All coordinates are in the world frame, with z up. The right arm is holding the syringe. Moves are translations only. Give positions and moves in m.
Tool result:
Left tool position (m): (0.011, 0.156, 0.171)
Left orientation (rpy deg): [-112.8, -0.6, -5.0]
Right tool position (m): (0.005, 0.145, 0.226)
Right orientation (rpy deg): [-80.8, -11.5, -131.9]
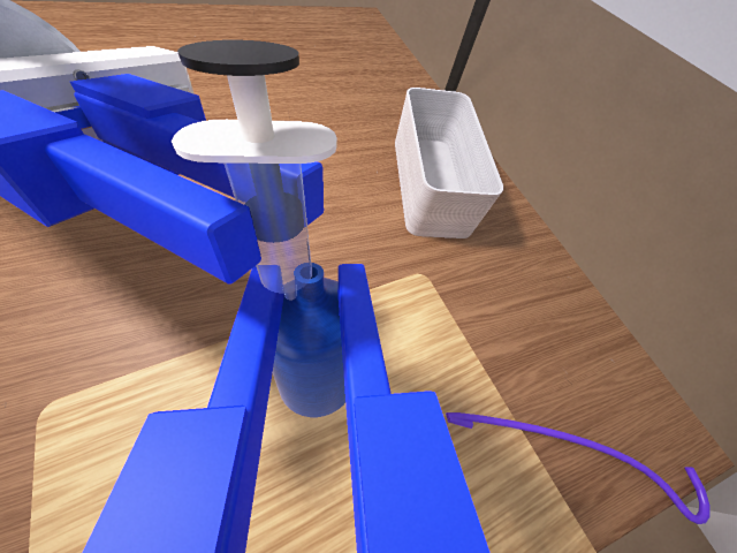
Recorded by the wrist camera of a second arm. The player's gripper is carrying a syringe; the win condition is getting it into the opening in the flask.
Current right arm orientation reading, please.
[-80.8, -11.5, -131.9]
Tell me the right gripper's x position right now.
0.005
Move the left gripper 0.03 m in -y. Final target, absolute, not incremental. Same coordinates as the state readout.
(0.011, 0.126, 0.171)
